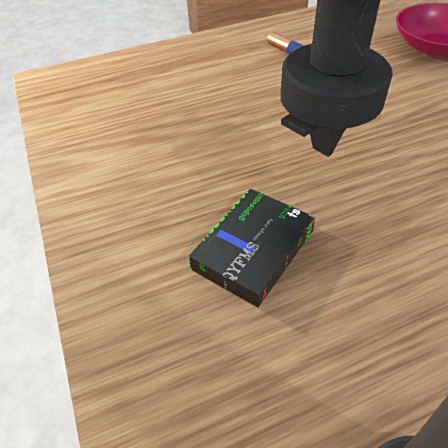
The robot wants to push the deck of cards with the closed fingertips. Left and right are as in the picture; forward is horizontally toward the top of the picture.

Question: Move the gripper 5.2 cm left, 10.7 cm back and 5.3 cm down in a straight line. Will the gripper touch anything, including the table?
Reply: Yes.
